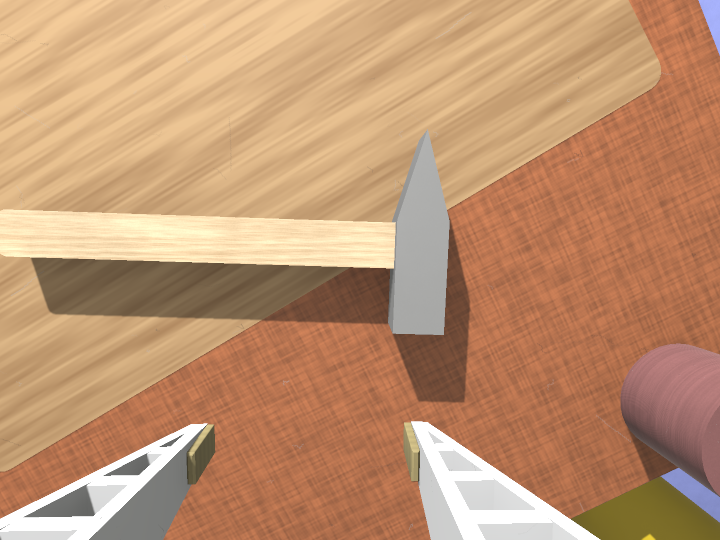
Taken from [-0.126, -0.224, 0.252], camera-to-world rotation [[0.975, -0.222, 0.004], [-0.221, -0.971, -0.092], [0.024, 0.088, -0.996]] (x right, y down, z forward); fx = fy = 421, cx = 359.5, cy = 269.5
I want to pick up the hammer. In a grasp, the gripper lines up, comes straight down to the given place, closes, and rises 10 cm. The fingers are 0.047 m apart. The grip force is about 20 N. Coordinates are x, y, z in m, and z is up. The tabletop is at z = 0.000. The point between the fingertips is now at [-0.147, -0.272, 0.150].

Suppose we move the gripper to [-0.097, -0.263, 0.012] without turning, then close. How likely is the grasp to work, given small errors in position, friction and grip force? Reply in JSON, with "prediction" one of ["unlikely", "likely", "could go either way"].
{"prediction": "likely"}

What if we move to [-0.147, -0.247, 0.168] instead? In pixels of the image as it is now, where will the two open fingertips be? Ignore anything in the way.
[157, 367] and [389, 365]

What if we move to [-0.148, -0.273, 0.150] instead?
[214, 441] and [402, 439]

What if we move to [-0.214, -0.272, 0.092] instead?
[94, 403] and [216, 402]

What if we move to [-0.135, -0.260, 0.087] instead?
[288, 325] and [407, 325]

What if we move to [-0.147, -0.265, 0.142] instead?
[218, 400] and [394, 398]

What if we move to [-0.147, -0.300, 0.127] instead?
[262, 485] and [412, 483]
